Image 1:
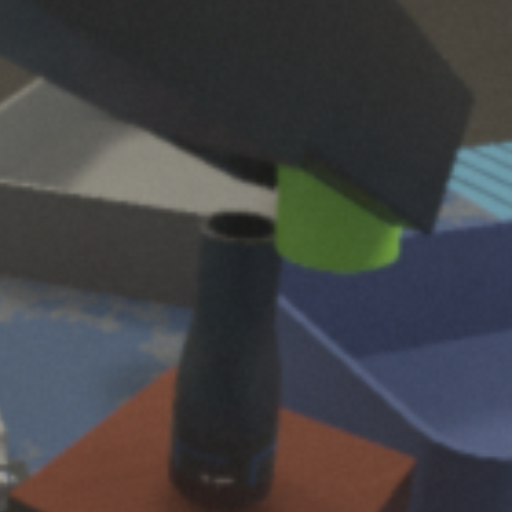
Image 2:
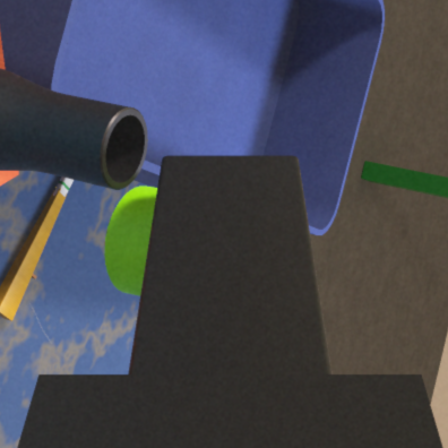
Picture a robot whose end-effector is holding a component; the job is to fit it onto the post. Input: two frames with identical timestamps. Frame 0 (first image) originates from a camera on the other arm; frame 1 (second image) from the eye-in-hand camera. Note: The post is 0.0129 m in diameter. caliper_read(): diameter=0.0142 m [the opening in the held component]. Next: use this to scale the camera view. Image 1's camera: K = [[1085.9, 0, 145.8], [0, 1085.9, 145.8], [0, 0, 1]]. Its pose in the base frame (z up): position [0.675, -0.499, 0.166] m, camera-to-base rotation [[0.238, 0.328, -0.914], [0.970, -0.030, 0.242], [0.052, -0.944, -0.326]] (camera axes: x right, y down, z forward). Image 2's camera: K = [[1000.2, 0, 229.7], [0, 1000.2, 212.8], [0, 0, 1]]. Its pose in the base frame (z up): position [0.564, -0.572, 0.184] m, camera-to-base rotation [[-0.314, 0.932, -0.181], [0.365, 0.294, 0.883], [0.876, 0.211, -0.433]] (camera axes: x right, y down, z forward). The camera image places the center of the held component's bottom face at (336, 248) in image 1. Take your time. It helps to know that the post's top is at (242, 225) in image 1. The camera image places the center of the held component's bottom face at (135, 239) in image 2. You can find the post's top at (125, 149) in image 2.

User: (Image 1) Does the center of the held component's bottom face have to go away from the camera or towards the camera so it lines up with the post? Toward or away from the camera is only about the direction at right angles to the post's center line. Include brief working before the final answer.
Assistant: Image 1: leading end at (336, 248), post at (242, 225)
Image 2: leading end at (135, 239), post at (125, 149)
Let g be the gap along the axis, d the offset away from image 1's camera, and s the offset to the right in image 1
s ≈ 14.0 mm
In image 1 it looks -2.1 mm out along the axis: 0.92 g + 0.39 d - 0.02 s = -2.1
In image 2 it looks 13.8 mm across the axis (down is positive): -0.8 d + 0.61 s = 13.8
Solving: g = 0.8 mm, d = -6.6 mm
Answer: Away

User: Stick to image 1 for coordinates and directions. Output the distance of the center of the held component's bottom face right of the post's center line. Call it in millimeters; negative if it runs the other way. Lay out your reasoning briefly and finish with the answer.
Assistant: Leading end at (336, 248), post at (242, 225)
Gap along the axis ≈ 0.8 mm
Pushed straight on, it lands at (336, 254)
Its miss has a component of 96.1 px right
Scale that way ≈ 6.84 px/mm
Offset = 96.1 / 6.84 = 14.0 mm
Answer: 14.0

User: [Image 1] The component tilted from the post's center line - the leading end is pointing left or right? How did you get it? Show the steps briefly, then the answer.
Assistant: Leading end at (336, 248)
10 mm back along its center line: (339, 182)
If it were straight, that would be at (344, 183)
The difference has a component of 5.1 px left
At about 7.21 px/mm, that's 5.1 / 7.21 = 0.7 mm
Its rear end leans asin(0.7 / 10) = 4° that way, so its leading end points right
Answer: Right

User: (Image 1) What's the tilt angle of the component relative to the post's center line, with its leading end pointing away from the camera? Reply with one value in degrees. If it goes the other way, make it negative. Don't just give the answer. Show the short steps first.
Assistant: If it were straight, the component would be seen about 67° from end-on
It's seen about 68° from end-on
Its rear end leans 68 - 67 = 1° away from the camera, so its leading end points towards the camera
Answer: -1
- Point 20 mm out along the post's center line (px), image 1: (253, 98)
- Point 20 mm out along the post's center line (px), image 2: (240, 174)
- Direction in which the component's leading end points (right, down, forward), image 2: [-0.87, -0.14, 0.47]
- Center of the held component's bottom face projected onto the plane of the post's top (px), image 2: (131, 238)

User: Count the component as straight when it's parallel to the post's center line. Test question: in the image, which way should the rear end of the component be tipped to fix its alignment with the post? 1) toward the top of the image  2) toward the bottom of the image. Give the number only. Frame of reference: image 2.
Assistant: 2

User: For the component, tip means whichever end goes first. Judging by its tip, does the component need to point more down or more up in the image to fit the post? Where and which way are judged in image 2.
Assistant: up

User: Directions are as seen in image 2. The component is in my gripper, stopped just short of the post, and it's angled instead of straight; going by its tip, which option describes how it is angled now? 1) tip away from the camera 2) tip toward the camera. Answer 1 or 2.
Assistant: 1

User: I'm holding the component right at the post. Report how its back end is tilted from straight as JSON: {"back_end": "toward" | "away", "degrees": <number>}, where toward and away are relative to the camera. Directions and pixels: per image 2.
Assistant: {"back_end": "toward", "degrees": 2}
